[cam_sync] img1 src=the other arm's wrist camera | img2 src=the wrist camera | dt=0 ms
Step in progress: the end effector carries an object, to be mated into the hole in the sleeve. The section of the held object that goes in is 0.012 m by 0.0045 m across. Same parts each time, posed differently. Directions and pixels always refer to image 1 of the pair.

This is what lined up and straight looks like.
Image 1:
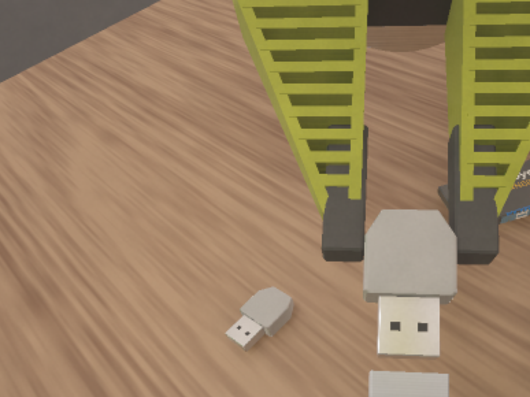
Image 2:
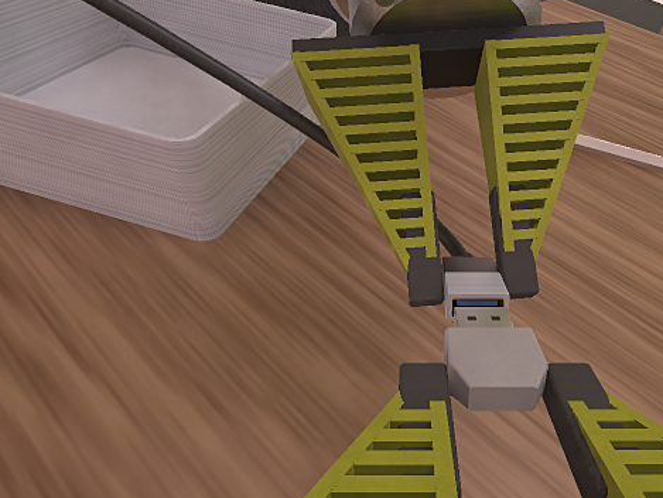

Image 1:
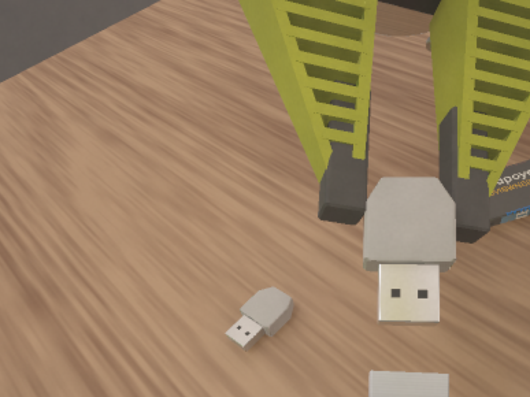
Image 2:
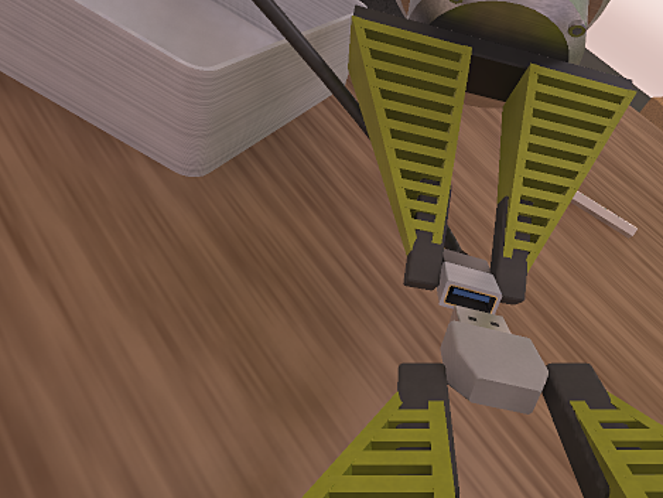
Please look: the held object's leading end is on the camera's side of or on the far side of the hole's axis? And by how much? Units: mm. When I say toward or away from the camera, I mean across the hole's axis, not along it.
0.0 mm
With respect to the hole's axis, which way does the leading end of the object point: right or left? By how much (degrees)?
right, 0.5 degrees
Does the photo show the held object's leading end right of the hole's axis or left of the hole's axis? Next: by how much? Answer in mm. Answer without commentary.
0.0 mm
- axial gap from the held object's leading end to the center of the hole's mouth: 10.2 mm

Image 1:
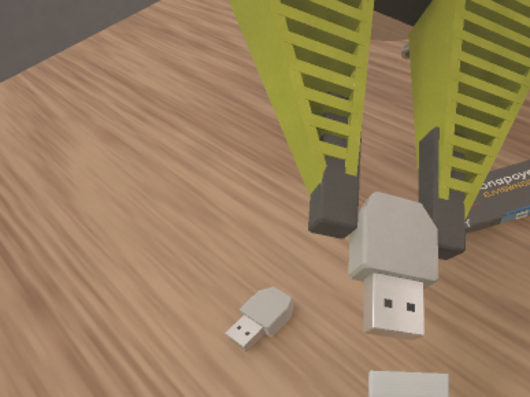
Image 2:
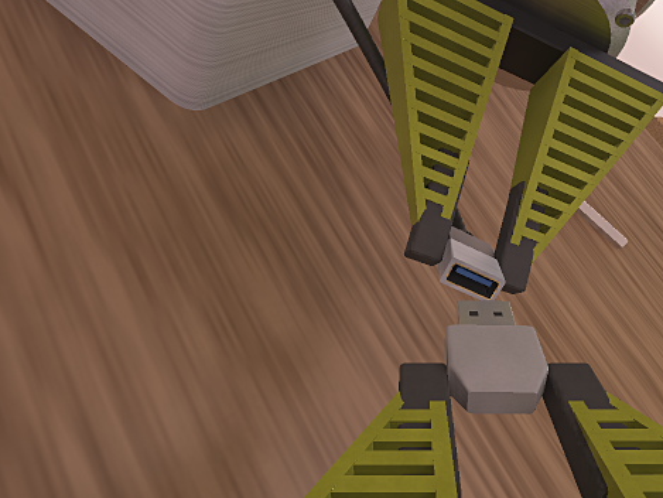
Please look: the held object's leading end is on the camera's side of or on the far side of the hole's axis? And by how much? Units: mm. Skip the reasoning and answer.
far side, 1.7 mm
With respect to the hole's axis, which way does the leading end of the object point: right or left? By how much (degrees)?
right, 1.2 degrees
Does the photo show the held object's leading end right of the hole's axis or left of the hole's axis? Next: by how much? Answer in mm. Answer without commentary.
left, 2.7 mm
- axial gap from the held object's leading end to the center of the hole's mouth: 8.2 mm

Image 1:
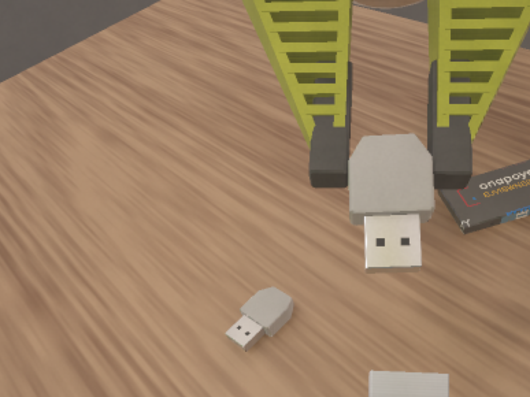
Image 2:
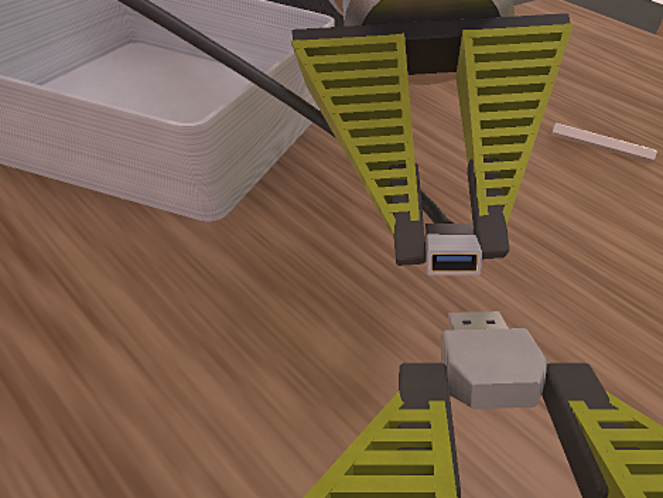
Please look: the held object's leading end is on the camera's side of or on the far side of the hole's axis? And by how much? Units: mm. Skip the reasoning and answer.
far side, 4.7 mm
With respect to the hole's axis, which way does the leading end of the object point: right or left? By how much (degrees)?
right, 3.0 degrees
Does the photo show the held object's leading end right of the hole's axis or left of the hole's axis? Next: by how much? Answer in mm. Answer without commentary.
left, 3.2 mm
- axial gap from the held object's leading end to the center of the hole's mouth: 23.2 mm
